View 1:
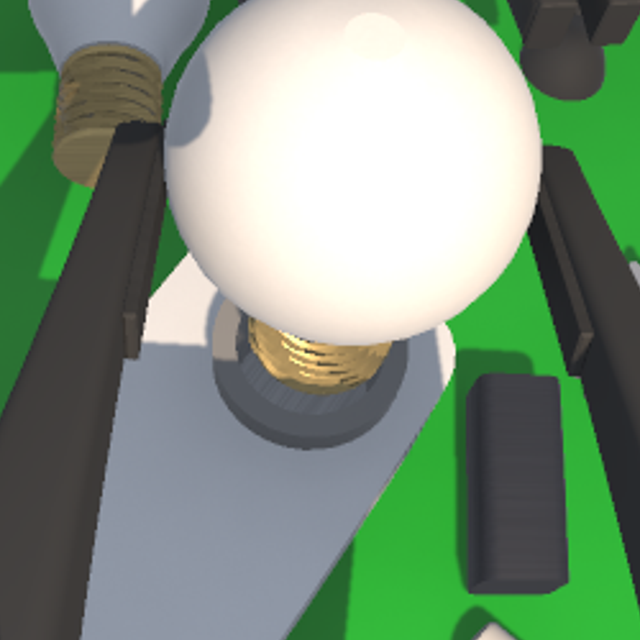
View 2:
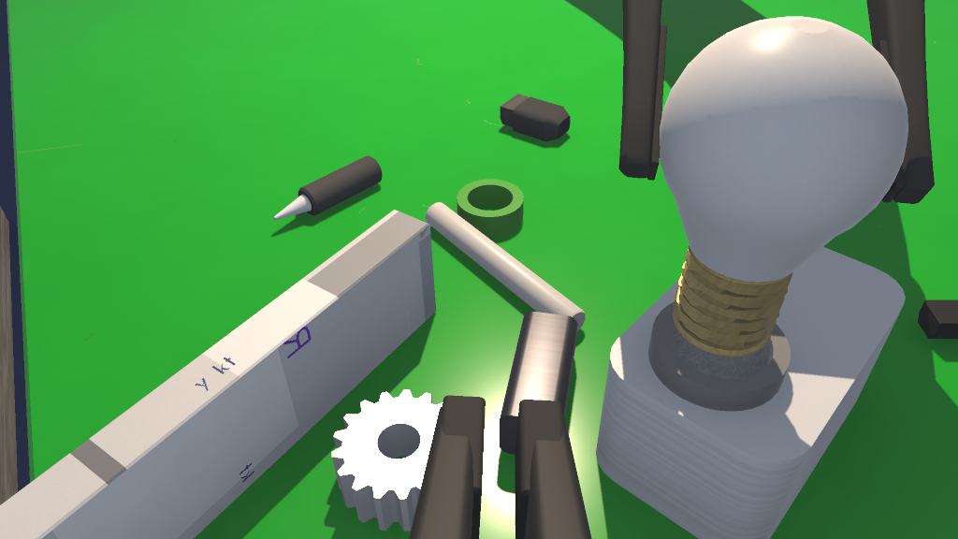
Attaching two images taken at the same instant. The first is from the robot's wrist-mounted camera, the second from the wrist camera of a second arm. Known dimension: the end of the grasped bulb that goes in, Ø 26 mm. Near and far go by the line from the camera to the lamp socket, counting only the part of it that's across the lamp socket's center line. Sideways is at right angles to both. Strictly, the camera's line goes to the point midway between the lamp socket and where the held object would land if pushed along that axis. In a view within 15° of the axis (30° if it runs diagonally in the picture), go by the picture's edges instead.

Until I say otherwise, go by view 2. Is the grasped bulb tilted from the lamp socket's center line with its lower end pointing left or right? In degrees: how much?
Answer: 1° left
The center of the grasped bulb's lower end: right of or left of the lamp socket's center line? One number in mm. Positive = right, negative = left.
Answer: -1.1
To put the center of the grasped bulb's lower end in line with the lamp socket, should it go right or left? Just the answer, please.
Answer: right
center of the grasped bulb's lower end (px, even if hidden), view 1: (320, 331)
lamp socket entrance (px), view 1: (311, 343)
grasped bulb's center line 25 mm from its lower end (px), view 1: (332, 266)
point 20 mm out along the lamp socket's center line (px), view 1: (321, 296)
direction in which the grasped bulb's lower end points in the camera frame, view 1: [-0.11, 0.58, 0.81]
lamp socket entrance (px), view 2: (720, 340)
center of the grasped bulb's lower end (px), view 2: (720, 323)
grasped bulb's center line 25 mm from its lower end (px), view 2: (742, 250)
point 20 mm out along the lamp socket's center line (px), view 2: (735, 284)
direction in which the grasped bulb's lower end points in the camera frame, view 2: [0.00, 0.77, 0.64]
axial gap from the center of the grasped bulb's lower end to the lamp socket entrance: 6.0 mm
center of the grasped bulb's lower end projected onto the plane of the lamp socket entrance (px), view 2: (715, 339)
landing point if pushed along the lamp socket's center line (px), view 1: (317, 344)
